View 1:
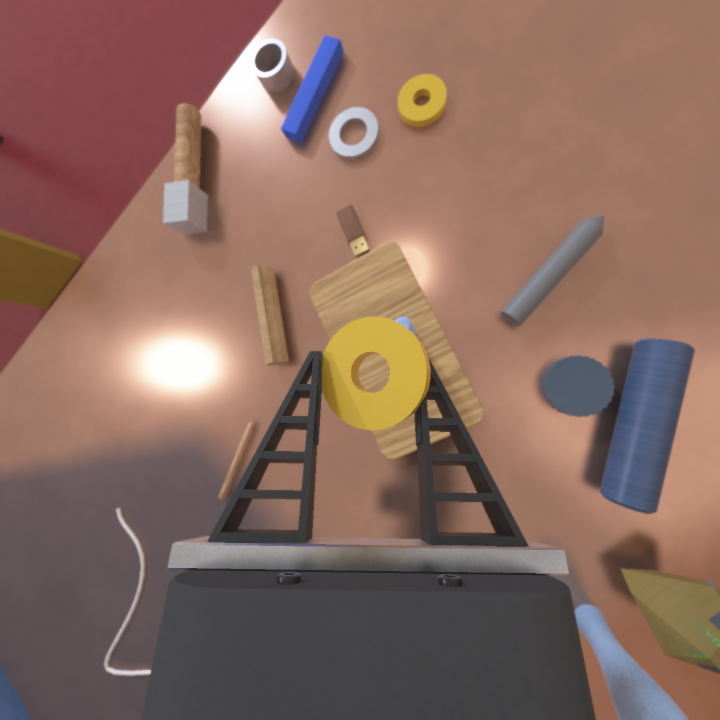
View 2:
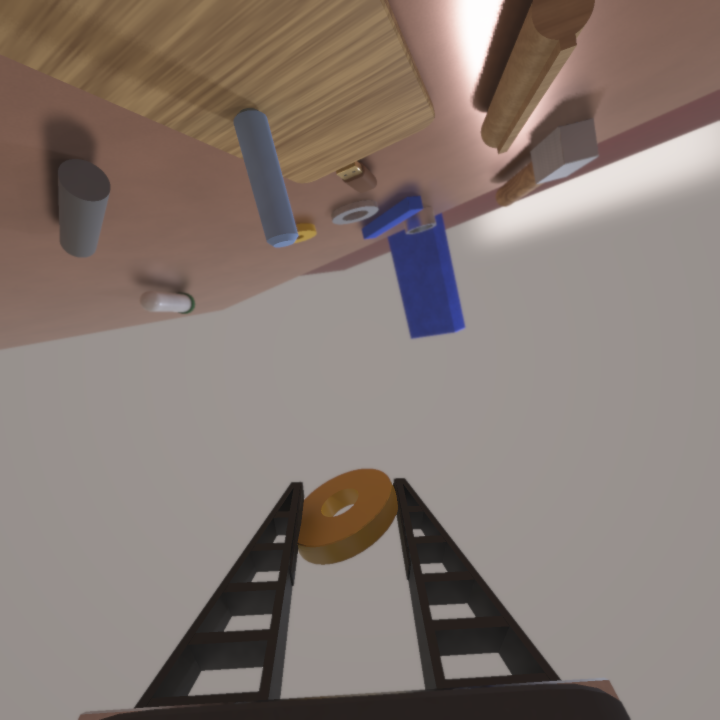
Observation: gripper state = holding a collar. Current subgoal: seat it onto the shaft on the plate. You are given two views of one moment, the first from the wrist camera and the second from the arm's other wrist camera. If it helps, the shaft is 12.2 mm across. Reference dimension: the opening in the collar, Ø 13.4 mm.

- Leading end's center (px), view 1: [376, 373]
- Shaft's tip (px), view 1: [402, 326]
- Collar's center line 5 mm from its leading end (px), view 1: [371, 372]
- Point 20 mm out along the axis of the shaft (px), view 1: [398, 320]
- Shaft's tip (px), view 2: [284, 244]
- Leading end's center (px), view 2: [339, 501]
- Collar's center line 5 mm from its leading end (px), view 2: [345, 514]
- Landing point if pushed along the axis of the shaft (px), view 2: [261, 224]
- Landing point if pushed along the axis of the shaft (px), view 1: [403, 375]

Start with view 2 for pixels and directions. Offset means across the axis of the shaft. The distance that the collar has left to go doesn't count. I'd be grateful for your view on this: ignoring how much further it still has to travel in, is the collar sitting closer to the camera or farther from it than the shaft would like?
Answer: closer

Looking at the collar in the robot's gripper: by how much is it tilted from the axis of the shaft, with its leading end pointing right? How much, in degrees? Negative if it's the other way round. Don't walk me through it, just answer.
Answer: -9

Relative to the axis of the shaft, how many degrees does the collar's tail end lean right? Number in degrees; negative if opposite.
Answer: 9

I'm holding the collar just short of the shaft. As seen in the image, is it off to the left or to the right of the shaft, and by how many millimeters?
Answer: To the left, 5.3 mm

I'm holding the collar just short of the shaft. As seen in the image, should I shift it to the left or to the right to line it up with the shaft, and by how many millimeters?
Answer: To the right, 5.3 mm

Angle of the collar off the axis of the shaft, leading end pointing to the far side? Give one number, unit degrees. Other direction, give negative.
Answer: -1

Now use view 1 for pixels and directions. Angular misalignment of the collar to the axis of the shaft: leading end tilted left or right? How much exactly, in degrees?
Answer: 9° right

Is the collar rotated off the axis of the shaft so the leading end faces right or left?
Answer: Right
